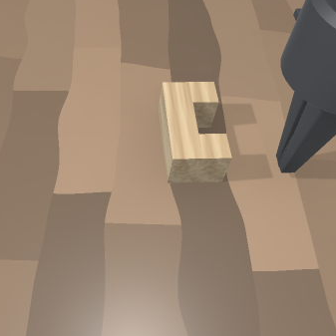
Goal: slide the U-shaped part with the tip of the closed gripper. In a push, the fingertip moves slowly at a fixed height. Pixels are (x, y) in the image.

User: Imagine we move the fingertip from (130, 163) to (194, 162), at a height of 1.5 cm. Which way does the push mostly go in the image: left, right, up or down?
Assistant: right

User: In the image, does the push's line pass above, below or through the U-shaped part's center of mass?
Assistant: Below it

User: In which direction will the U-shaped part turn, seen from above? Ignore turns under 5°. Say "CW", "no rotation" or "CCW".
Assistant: CCW
